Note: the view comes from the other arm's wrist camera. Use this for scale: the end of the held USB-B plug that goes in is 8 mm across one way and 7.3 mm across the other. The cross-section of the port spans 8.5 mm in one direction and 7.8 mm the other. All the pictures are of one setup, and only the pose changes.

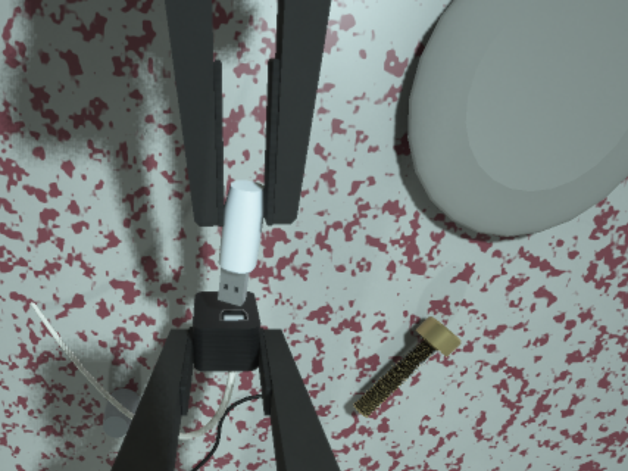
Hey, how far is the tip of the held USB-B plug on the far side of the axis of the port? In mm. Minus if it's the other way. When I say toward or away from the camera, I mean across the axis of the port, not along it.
-2.1
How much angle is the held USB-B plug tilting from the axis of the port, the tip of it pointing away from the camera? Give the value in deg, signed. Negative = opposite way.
7
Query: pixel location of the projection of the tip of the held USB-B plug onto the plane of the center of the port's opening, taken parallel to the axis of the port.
(232, 317)

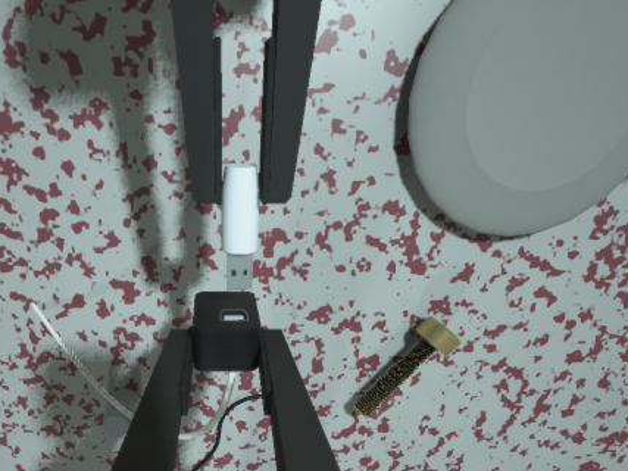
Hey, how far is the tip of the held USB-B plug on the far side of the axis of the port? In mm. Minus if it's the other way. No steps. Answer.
-0.7
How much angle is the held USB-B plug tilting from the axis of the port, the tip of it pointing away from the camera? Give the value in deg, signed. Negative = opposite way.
0
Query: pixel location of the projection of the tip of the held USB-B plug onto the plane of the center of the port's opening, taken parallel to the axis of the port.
(238, 315)

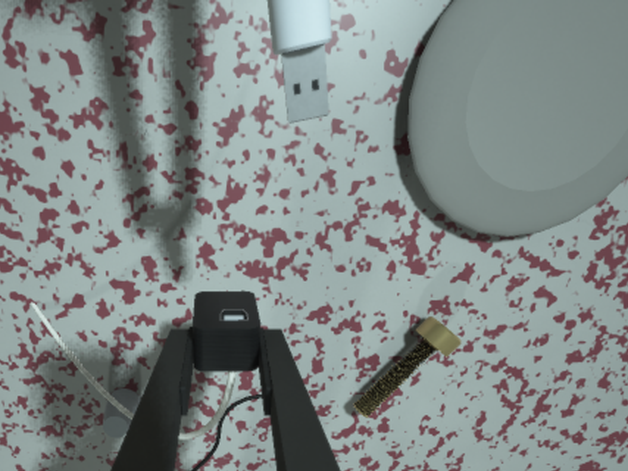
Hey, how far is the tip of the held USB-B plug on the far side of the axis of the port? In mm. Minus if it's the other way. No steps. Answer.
-29.4
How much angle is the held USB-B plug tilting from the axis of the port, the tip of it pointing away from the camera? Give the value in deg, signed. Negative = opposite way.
2
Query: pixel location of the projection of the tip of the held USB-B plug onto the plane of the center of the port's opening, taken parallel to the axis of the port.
(286, 363)

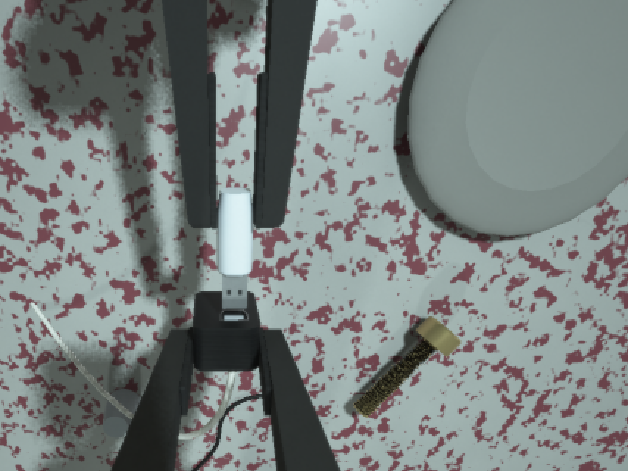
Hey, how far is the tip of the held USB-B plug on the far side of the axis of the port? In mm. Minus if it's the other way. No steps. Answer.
0.0
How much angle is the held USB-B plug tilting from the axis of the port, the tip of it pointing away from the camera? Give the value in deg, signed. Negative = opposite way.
0
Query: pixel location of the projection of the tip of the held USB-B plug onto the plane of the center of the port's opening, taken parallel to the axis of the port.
(233, 314)

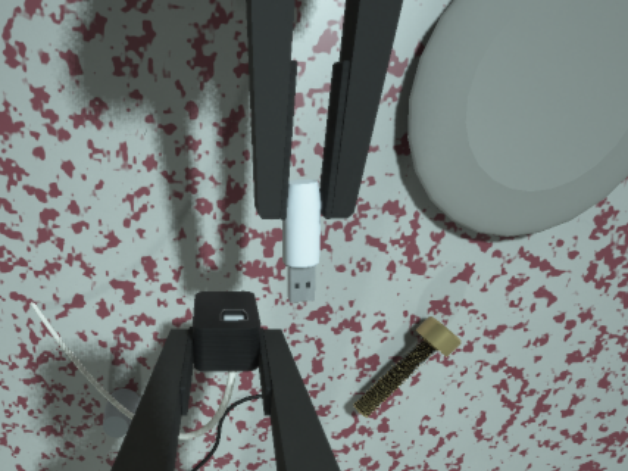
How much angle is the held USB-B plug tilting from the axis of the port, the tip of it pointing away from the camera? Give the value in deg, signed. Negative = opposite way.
-2
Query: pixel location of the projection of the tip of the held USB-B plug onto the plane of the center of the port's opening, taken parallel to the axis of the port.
(298, 314)

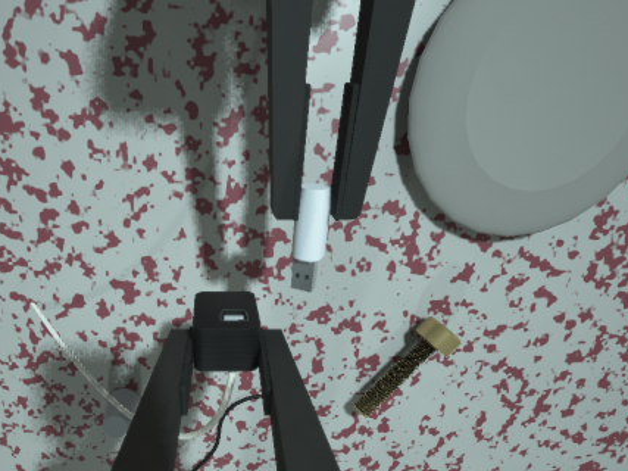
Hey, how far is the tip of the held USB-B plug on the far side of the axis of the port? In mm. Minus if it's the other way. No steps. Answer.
22.9
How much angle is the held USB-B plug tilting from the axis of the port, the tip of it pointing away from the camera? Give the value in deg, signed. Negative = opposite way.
3
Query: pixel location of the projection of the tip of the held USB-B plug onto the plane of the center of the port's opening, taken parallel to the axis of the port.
(303, 291)

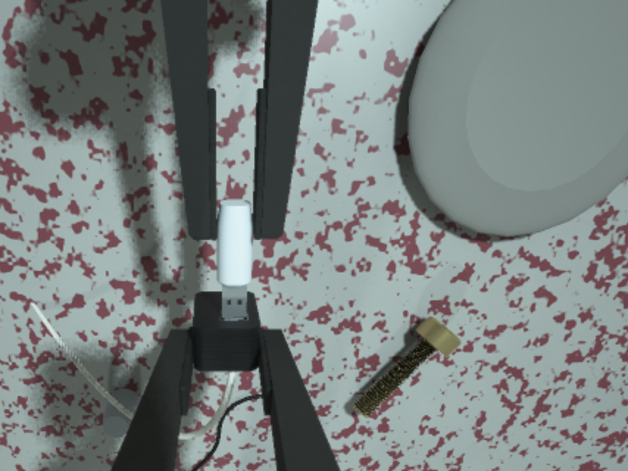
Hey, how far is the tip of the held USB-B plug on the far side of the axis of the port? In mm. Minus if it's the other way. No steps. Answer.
0.1
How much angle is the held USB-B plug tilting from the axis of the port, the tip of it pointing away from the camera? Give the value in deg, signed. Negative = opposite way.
0
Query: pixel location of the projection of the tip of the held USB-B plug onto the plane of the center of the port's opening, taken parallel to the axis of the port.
(233, 314)

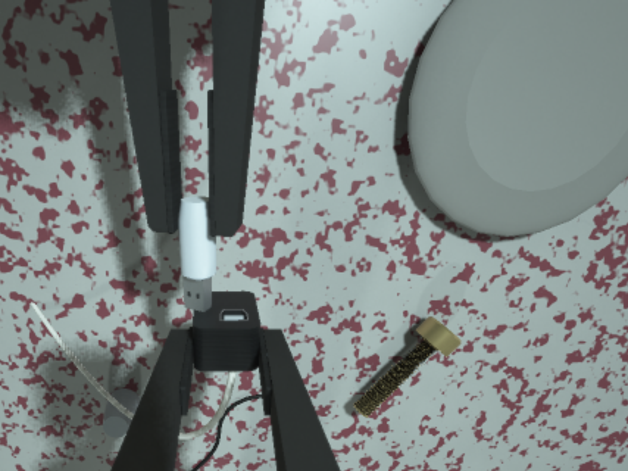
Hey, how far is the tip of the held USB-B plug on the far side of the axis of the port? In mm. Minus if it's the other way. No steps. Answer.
6.4
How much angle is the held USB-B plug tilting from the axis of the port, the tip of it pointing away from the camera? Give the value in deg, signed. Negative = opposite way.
0
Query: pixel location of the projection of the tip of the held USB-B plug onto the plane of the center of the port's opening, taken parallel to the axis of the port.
(199, 306)
